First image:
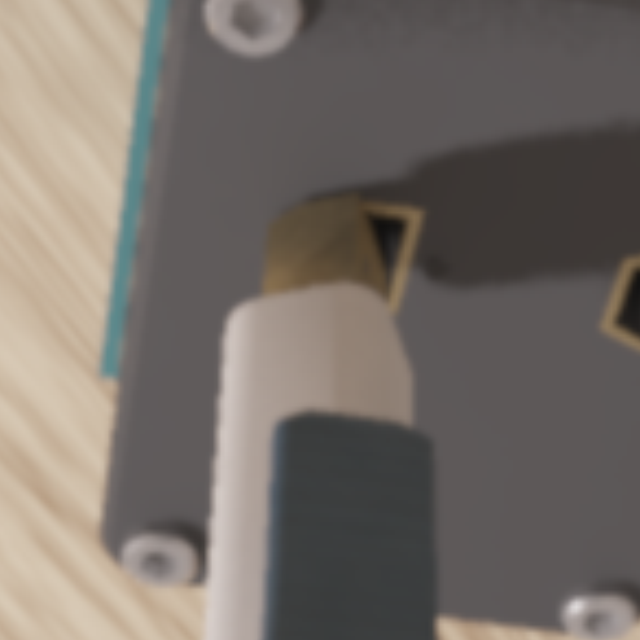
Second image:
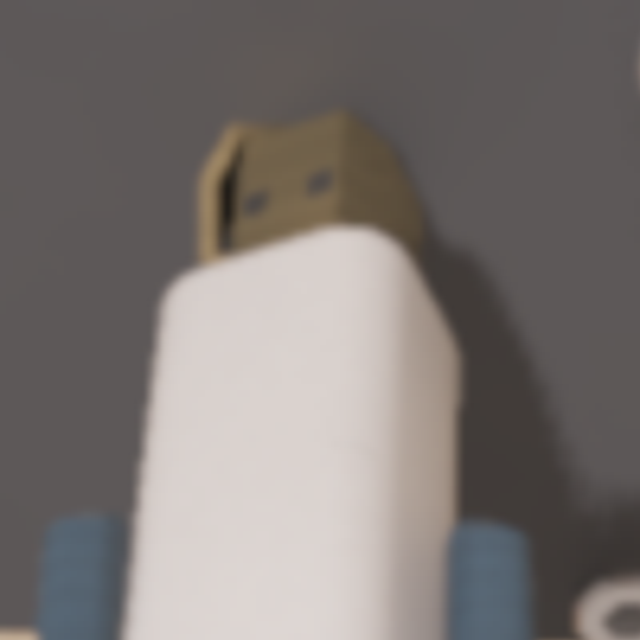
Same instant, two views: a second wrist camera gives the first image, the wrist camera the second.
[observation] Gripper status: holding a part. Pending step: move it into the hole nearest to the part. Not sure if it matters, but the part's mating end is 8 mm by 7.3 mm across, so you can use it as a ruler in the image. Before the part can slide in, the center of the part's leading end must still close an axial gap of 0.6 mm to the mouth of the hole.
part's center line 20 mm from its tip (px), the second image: x=303, y=442
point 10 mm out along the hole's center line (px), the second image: x=294, y=325
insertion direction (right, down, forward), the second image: [-0.01, -0.74, 0.67]
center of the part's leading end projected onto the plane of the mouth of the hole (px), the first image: x=324, y=235
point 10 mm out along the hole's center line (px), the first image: x=347, y=340
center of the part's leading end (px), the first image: x=324, y=240
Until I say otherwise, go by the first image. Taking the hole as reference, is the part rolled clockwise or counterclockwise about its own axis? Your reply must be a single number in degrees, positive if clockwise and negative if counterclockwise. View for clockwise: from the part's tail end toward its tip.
-26
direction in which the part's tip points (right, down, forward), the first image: [0.00, -0.76, 0.65]
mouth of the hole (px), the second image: x=297, y=198
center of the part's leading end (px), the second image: x=323, y=175
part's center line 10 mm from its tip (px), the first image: x=321, y=332
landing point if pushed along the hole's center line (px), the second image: x=323, y=167
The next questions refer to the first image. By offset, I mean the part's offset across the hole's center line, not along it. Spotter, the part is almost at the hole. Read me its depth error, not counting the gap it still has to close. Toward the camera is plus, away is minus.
+2 mm
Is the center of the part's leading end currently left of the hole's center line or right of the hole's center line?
left
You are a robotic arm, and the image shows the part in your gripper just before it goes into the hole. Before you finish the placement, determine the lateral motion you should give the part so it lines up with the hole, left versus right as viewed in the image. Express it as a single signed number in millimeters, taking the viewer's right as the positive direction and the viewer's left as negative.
+2 mm
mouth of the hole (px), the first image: x=348, y=253
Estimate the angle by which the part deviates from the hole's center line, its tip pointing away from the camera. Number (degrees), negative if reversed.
-2
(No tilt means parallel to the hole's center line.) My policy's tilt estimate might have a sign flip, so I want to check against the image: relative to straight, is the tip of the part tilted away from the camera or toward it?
The tip is tilted toward the camera.
